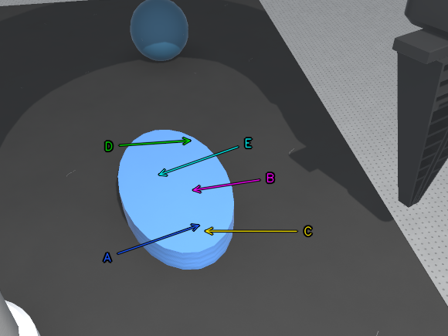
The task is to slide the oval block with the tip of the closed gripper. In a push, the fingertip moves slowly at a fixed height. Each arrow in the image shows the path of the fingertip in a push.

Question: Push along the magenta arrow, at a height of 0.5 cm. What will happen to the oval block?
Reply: It slides along with almost no turn.
